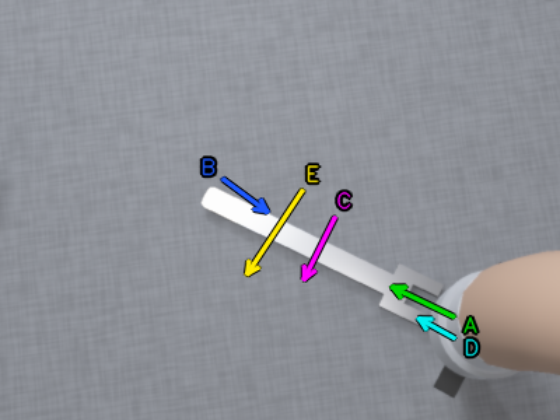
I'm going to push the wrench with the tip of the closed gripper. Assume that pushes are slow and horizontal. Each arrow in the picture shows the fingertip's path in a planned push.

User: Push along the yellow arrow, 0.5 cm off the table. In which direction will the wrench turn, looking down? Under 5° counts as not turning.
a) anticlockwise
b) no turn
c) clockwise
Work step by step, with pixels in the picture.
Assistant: The push goes from (302, 190) to (247, 273).
In the picture, it goes mostly down.
The center of mass is at (328, 256).
The push's line passes left of the center of mass.
Pushing down, left of the center of mass, turns it counterclockwise.
Answer: a
